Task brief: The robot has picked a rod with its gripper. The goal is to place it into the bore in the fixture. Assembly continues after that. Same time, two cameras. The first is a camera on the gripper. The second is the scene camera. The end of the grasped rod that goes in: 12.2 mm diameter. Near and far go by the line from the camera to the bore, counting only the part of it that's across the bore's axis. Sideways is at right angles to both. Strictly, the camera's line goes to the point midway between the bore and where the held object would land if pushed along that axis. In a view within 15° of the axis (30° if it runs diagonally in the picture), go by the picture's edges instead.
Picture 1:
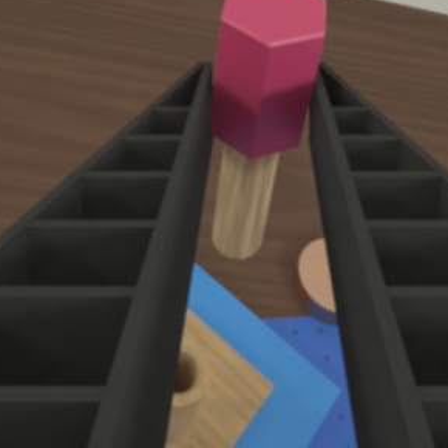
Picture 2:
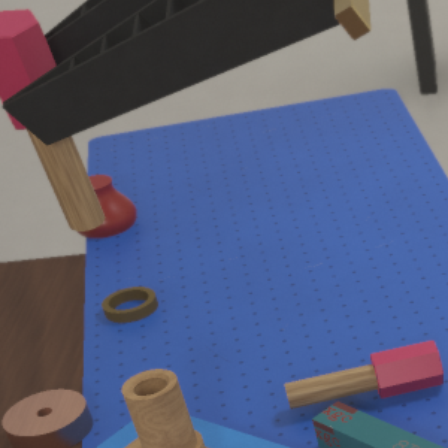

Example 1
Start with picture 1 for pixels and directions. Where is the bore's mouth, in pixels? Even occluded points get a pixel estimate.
(178, 369)
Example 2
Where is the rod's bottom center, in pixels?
(237, 236)
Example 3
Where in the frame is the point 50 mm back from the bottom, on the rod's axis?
(261, 92)
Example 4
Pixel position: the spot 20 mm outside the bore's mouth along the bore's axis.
(191, 338)
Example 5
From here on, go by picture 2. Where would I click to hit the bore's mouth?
(149, 384)
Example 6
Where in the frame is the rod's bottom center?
(87, 221)
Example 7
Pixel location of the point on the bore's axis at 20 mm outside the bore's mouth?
(134, 340)
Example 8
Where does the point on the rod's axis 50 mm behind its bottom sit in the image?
(31, 89)
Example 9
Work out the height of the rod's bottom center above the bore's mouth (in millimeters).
68.4 mm
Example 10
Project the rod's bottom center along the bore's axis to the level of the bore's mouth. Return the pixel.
(143, 382)
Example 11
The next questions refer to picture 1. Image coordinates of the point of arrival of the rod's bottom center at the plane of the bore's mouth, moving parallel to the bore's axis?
(185, 361)
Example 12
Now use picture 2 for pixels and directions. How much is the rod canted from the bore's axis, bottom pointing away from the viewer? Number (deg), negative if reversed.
7
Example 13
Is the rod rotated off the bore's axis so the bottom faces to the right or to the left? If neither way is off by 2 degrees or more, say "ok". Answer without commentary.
Right
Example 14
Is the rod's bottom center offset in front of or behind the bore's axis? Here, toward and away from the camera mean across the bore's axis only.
Behind
